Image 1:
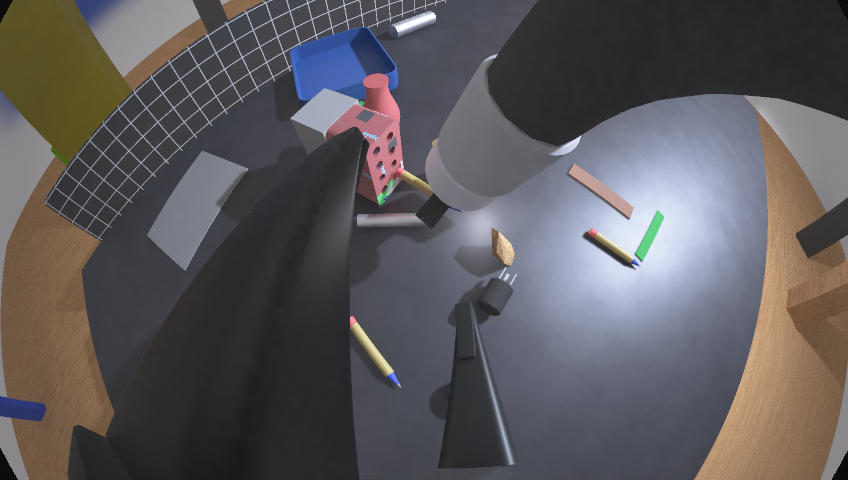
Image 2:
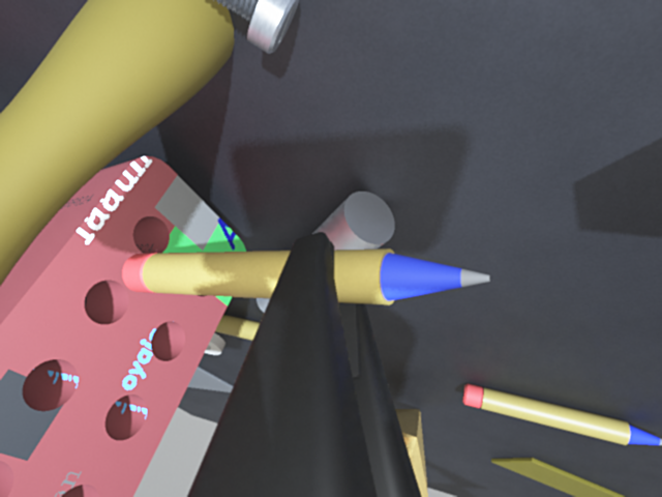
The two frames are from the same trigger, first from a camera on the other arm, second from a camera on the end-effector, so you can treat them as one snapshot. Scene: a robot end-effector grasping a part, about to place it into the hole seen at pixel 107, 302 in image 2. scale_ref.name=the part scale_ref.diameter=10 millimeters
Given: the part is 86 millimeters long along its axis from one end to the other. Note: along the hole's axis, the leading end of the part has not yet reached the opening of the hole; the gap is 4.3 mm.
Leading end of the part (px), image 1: [397, 171]
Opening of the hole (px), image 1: [393, 164]
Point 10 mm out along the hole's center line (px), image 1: [401, 168]
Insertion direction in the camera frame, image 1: [-0.85, -0.48, 0.21]
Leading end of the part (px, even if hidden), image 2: [137, 272]
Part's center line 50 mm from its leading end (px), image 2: [298, 275]
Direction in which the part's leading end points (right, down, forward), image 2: [-0.88, 0.02, 0.48]
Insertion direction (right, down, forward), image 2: [-0.84, 0.06, 0.55]
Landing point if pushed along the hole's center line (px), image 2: [128, 273]
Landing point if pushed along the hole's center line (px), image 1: [394, 169]

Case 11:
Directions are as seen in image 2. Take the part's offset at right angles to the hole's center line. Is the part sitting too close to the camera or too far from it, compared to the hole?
Too far

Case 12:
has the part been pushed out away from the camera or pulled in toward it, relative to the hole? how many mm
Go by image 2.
pushed out away from the camera, 5.3 mm

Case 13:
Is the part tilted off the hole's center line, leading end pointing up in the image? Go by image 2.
Yes

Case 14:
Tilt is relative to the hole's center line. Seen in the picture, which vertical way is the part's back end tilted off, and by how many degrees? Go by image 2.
Down, 2°

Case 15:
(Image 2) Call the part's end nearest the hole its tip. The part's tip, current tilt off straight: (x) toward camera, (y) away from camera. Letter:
x

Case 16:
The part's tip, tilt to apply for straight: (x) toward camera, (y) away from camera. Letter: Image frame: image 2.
y

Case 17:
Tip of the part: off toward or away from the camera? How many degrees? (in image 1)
Away, 2°
